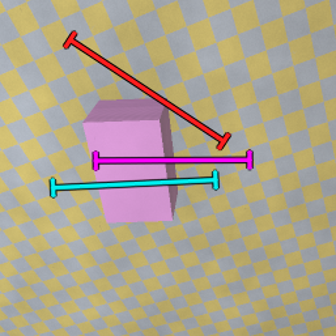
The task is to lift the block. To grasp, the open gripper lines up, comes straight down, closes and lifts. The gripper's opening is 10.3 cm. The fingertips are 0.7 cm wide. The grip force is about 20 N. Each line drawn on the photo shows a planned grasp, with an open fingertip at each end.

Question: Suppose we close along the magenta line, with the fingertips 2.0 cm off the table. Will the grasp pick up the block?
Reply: Yes.
